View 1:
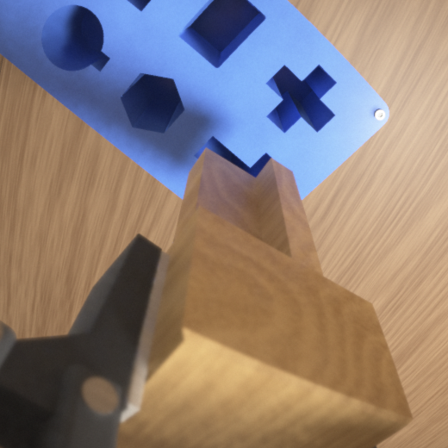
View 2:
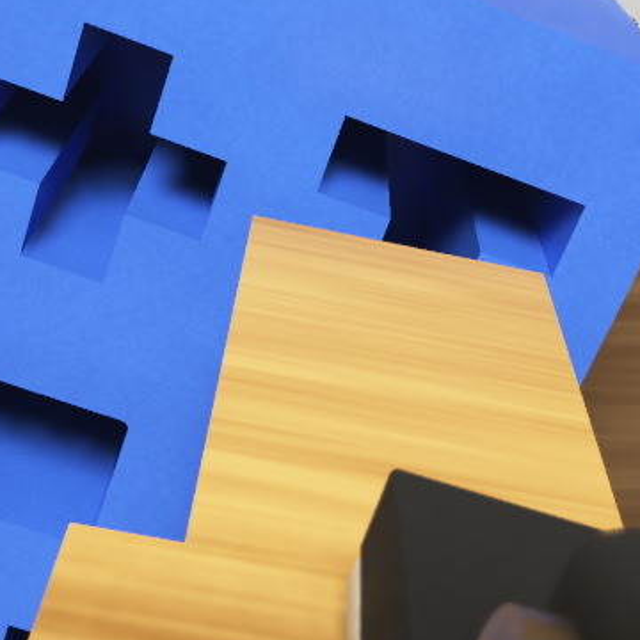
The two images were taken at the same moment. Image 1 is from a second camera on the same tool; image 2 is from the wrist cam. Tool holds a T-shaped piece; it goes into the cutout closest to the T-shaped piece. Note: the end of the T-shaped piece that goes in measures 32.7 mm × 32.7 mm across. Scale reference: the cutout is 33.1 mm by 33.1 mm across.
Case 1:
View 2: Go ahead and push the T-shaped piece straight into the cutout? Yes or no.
No. Turn the T-shaped piece 9° clockwise, as seen from its tail end. Shift the T-shaped piece 7 mm to the right and 1 mm toward the viewer. Then guide it straight in.
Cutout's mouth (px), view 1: (230, 169)
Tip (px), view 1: (233, 181)
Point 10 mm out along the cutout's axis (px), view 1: (230, 178)
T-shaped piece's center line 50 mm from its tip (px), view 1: (233, 258)
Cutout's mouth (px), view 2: (418, 275)
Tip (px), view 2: (368, 376)
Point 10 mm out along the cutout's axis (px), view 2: (421, 304)
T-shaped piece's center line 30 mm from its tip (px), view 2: (369, 509)
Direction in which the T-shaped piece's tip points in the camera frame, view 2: [0.00, -0.48, 0.88]
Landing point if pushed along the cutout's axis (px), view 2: (367, 286)
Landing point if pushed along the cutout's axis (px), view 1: (233, 154)
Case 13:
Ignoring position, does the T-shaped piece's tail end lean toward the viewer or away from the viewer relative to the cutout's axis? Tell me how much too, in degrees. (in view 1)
0°
